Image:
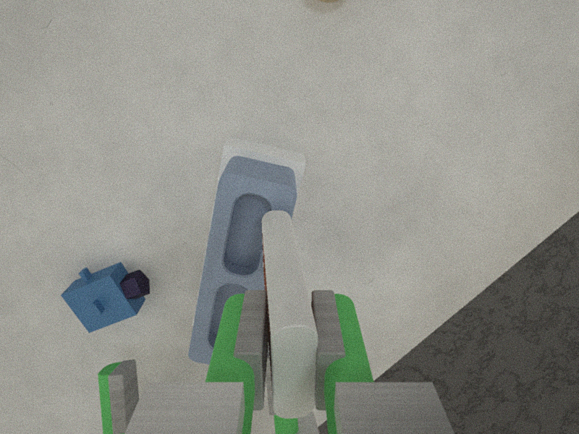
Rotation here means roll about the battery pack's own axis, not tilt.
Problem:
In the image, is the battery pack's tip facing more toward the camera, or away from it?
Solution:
Away
